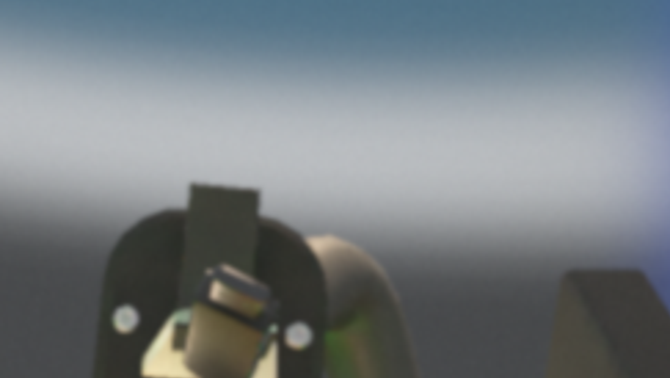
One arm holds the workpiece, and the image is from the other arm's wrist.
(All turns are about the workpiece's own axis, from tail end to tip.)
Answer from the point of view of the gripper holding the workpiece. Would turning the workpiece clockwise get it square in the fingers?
Yes
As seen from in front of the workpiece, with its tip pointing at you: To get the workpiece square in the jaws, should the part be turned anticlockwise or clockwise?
Anticlockwise
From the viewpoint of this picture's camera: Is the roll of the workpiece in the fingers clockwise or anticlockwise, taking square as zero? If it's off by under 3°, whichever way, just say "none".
Clockwise
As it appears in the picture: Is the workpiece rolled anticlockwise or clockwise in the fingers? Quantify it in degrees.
22° clockwise
